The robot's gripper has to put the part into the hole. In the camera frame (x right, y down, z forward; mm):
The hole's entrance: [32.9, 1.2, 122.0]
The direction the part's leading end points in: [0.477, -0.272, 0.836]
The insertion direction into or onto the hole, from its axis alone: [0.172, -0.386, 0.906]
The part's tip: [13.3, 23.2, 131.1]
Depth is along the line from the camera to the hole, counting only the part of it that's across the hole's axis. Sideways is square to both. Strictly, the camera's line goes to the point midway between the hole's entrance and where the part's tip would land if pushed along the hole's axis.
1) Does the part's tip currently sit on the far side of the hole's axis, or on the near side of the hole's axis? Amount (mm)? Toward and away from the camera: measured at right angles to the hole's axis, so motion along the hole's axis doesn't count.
far side, 22.6 mm
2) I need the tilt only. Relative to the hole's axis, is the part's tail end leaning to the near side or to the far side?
near side
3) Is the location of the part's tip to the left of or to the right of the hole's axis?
left
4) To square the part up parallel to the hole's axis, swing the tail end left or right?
right
